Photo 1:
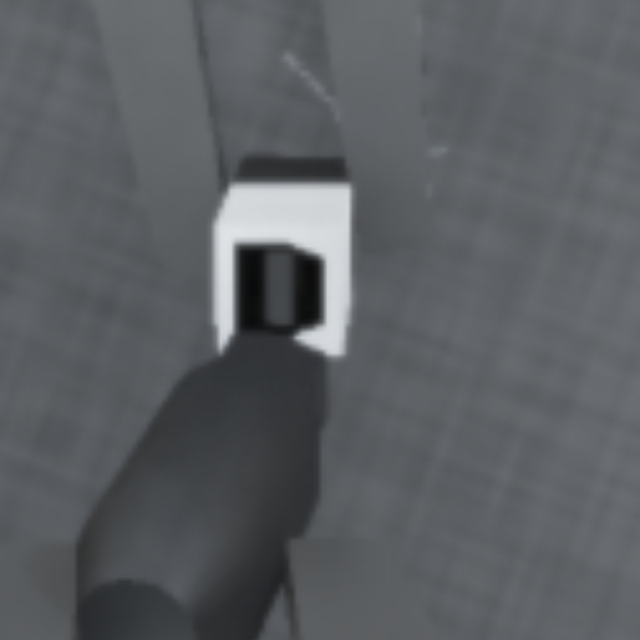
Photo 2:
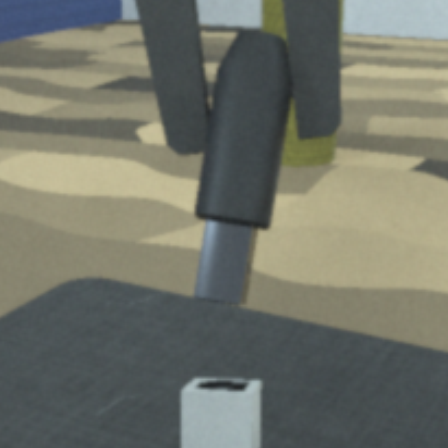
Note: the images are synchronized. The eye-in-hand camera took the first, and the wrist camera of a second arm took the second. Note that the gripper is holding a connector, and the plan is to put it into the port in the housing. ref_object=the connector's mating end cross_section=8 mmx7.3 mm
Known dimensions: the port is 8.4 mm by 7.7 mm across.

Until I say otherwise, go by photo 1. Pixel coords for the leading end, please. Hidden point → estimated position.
(280, 381)
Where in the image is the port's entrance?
(279, 290)
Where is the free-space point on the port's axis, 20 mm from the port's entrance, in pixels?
(257, 373)
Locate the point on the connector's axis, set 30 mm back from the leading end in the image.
(180, 567)
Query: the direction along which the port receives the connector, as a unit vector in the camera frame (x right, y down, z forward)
[0.13, -0.26, 0.96]
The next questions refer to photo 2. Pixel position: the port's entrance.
(222, 385)
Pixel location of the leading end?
(219, 301)
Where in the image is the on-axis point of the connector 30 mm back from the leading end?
(251, 105)
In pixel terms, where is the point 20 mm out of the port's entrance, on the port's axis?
(224, 253)
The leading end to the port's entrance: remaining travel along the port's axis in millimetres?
12.5 mm
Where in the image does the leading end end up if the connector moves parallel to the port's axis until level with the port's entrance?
(218, 381)
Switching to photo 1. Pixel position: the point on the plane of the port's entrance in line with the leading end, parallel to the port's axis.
(292, 329)
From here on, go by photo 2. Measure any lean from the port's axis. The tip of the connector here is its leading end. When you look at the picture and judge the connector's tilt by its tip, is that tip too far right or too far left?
The tip is too far left.
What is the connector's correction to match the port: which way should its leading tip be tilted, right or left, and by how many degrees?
Right, 8 degrees
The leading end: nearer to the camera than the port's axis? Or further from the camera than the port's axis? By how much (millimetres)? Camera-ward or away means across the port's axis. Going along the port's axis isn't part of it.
Further, 3.5 mm
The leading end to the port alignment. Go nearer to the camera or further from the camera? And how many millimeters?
Nearer, 3.5 mm
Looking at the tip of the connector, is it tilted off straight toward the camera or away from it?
Toward
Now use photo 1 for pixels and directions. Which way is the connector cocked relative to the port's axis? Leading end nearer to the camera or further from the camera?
Nearer
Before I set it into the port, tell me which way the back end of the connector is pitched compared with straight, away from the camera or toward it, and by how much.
Away from the camera by 5°
